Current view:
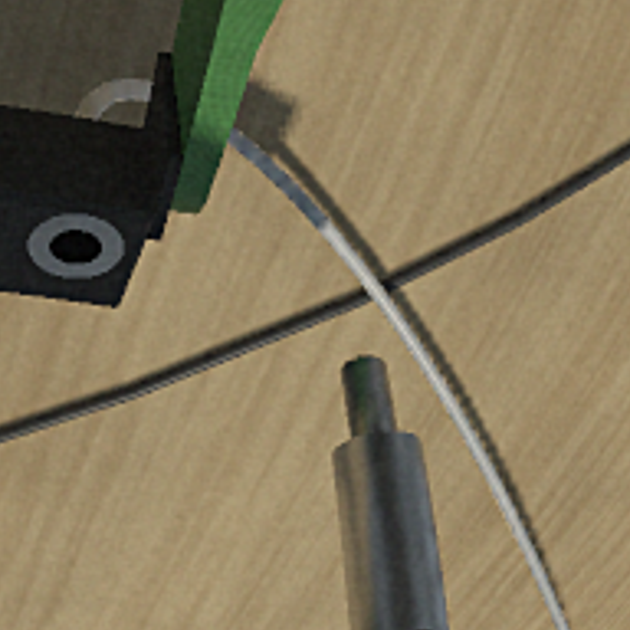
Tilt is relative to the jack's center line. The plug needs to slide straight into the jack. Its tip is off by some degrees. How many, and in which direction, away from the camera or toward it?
4 degrees, toward the camera.
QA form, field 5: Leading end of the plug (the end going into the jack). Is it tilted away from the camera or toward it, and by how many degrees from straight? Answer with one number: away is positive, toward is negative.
-4°
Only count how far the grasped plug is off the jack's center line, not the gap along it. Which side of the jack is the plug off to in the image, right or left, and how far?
Right, 32.1 mm
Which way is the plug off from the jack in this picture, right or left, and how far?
Right, 32.1 mm
